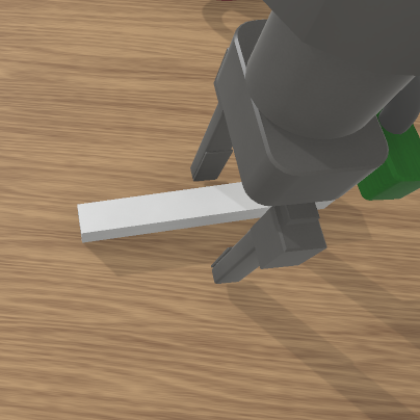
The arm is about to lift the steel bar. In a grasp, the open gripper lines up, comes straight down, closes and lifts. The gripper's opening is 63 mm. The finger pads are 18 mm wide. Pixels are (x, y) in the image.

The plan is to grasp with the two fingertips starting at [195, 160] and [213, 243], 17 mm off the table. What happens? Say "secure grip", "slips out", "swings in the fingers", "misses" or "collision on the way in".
secure grip
